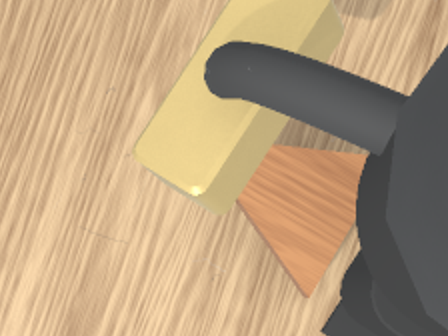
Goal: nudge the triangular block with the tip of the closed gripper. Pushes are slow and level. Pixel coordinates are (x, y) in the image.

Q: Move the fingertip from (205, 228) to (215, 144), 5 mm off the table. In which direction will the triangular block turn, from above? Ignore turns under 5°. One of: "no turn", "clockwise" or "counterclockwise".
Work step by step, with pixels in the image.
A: In the image, it goes mostly up.
The center of mass is at (295, 199).
The push's line passes left of the center of mass.
Pushing up, left of the center of mass, turns it clockwise.
Answer: clockwise
